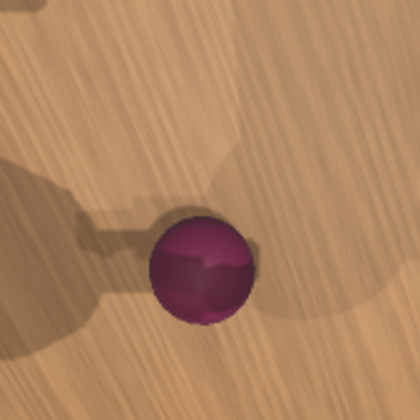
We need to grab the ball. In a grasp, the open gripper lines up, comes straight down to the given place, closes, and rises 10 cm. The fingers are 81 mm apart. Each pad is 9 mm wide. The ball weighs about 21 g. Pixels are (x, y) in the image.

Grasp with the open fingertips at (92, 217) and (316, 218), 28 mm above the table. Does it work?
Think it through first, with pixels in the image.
Way in: clear.
The fingers overlap it by 2 mm from their tips.
They only catch its edge, so the first finger pushes it aside.
Answer: No
